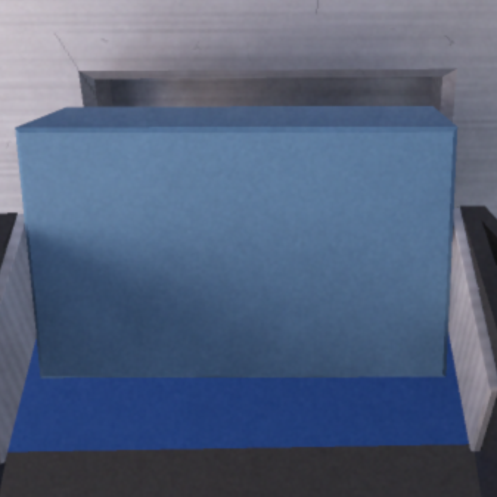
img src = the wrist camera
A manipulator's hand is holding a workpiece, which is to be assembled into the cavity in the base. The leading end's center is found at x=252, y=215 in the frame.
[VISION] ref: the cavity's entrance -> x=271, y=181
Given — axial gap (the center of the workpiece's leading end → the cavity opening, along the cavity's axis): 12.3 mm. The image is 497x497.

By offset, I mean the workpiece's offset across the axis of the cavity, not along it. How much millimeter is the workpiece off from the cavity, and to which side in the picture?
2.9 mm to the left

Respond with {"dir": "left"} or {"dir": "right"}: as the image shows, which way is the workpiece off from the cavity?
{"dir": "left"}

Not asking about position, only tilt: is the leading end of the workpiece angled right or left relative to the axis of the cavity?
Right

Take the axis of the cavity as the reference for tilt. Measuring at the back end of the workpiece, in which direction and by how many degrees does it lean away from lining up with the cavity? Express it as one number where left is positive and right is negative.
+3°

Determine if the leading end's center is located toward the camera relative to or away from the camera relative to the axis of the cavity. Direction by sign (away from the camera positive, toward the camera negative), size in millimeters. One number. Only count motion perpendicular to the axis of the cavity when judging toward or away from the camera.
0.9

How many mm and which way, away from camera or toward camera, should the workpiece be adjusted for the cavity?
0.9 mm toward the camera.

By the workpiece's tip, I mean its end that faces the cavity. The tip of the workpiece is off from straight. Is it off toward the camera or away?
away

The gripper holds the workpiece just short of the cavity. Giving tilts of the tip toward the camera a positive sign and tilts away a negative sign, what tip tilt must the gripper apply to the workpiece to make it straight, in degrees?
+13°

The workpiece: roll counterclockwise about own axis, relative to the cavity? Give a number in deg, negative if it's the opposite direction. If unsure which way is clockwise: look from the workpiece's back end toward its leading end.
0
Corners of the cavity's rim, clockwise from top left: x=91, y=82, x=444, y=80, x=429, y=268, x=117, y=272
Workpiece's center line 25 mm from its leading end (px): x=239, y=258
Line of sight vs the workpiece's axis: 15°
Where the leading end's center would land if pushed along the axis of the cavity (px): x=255, y=184
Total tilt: 13°
